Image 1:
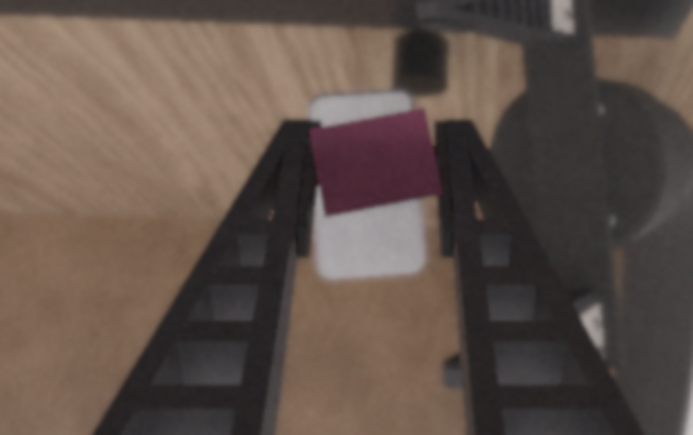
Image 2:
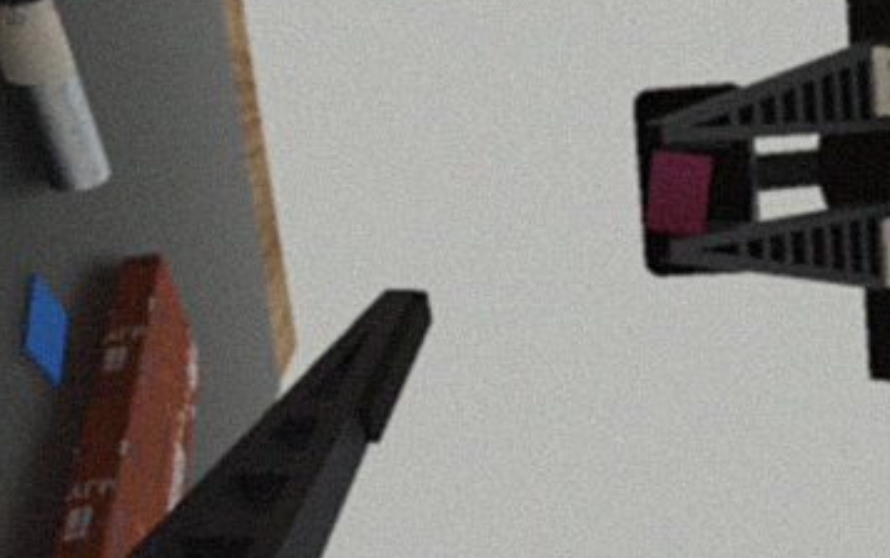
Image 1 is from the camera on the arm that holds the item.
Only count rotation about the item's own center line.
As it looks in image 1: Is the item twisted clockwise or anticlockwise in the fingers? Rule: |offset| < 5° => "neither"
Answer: anticlockwise
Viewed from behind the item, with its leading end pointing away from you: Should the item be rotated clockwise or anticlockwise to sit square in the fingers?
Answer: clockwise
